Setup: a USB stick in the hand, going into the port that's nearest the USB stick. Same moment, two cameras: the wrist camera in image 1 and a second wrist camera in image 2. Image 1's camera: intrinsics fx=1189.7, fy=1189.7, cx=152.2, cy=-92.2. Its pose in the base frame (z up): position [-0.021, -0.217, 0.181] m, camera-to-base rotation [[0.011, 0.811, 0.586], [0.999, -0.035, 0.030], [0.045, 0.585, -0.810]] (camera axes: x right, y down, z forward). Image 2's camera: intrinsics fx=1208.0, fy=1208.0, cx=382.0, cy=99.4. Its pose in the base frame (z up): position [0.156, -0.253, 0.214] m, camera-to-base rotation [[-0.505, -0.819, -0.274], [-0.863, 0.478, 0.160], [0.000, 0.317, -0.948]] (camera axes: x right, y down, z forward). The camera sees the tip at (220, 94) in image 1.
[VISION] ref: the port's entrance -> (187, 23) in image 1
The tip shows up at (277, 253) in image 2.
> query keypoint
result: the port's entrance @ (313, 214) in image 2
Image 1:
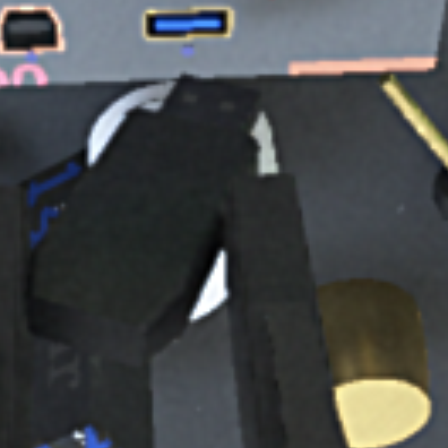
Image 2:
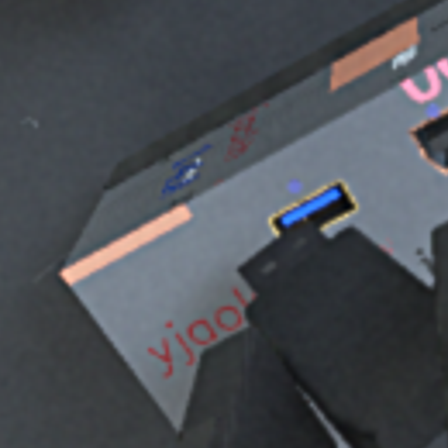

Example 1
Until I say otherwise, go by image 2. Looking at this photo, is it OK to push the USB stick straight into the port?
Not yet. Swing the USB stick's back end 24 degrees left and 8 degrees away from the camera, pivoting on its tip. Move the USB stick 4.2 mm right and 0.9 mm toward the camera. Then guide it straight in.
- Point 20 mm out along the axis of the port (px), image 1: (197, 121)
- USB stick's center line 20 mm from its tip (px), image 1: (172, 177)
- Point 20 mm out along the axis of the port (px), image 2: (305, 274)
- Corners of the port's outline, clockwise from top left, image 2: (269, 220), (340, 181), (357, 208), (286, 245)
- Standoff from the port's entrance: 13.0 mm
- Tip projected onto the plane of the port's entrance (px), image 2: (284, 215)
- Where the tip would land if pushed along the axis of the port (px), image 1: (213, 32)
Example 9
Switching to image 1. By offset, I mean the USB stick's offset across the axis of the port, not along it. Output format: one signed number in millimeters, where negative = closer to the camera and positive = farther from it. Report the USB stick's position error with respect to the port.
2.4
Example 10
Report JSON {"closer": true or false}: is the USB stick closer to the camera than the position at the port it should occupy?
{"closer": false}
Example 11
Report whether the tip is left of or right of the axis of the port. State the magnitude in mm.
3.6 mm right
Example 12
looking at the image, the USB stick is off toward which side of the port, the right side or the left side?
the right side
